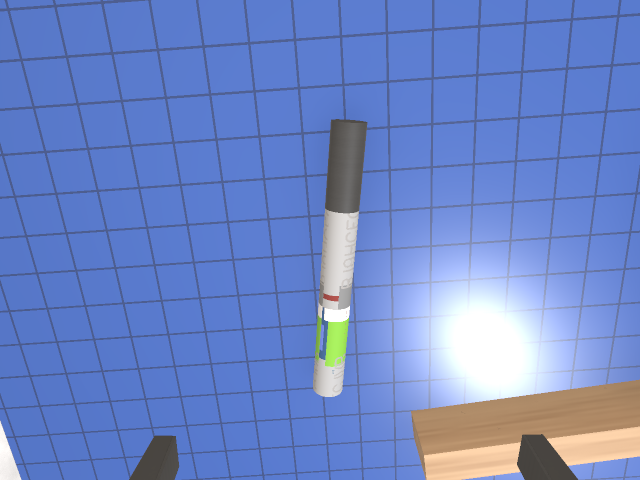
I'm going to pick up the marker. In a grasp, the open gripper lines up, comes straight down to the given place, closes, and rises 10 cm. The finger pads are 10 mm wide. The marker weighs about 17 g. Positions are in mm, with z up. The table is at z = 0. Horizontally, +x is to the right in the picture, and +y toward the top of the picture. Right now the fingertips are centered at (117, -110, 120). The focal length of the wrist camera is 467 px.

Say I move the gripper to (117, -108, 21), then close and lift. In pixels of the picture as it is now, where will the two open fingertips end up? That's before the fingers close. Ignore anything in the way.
(235, 286) and (432, 286)

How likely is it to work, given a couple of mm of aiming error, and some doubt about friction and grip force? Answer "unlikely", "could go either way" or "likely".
unlikely

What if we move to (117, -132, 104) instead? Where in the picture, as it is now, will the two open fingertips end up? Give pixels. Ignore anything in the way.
(198, 467) and (488, 466)

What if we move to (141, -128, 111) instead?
(273, 475) and (578, 474)
